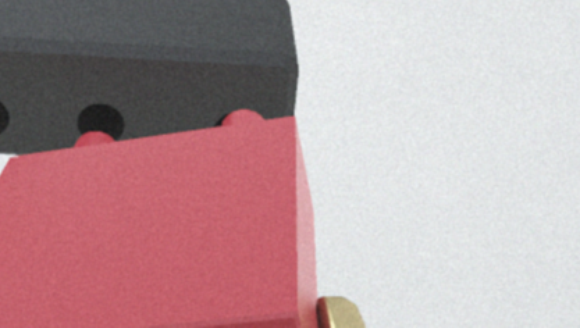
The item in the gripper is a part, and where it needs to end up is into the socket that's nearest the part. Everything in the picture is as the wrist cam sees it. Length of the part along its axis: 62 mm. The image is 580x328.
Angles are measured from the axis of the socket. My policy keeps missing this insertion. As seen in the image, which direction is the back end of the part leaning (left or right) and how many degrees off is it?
Left, 4 degrees

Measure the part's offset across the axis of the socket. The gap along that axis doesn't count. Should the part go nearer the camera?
No

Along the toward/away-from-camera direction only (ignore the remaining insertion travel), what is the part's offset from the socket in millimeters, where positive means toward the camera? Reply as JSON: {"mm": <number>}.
{"mm": 8}

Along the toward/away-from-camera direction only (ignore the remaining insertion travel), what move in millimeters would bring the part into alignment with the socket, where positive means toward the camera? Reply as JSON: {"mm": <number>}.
{"mm": -8}

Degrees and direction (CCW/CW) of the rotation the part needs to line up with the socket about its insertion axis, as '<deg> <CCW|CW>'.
15 CW

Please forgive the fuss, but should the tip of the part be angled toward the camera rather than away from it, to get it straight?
Yes

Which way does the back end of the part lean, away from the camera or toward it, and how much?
Toward the camera, 8 degrees.
